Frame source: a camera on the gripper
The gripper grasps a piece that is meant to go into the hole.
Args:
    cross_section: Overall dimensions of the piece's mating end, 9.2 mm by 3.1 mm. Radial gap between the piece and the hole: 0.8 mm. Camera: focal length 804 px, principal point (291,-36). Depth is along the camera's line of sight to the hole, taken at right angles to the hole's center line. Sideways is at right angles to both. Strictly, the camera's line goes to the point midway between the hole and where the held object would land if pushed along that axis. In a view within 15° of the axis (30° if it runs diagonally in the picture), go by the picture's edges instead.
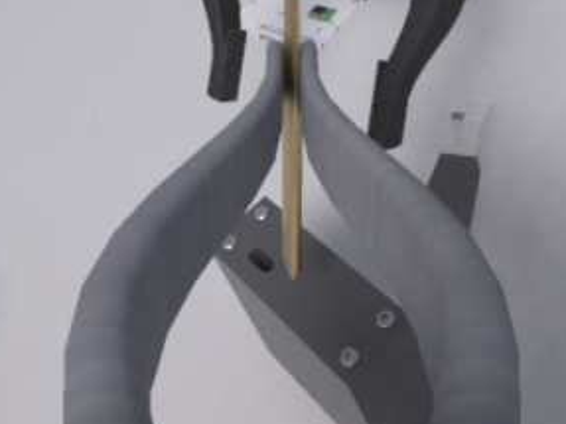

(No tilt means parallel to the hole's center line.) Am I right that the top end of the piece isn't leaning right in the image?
No
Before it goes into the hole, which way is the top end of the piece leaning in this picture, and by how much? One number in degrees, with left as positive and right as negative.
-21°
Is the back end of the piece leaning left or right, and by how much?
Right, 21°
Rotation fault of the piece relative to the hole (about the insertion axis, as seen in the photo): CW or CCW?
CW
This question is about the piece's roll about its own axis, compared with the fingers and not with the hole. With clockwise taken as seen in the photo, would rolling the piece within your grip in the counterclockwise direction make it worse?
Yes
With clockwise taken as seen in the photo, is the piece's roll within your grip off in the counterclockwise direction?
Yes
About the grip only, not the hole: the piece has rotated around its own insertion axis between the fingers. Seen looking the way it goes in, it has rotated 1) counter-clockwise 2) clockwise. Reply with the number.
1
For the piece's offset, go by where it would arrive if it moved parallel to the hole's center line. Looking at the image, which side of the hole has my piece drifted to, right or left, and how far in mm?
Right, 6.2 mm
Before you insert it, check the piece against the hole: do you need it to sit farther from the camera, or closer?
Farther
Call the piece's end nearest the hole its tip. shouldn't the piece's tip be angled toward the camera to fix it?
no
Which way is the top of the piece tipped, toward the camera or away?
away
